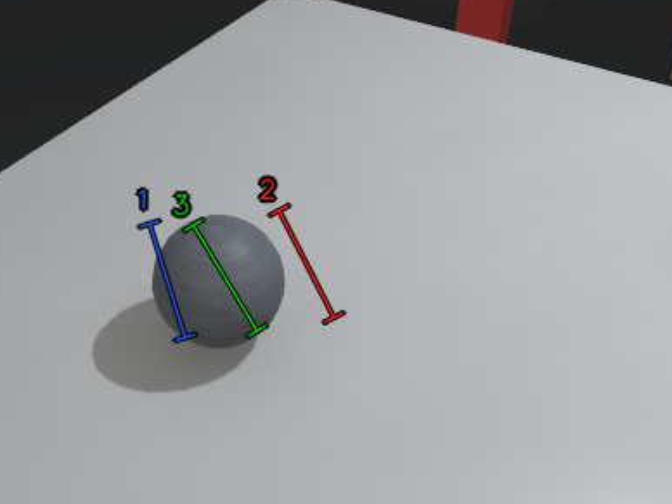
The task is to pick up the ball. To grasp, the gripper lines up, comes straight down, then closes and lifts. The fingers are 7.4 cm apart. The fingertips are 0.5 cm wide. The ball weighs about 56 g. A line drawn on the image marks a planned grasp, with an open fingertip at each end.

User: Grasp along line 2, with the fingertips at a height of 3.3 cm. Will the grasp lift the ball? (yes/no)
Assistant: no
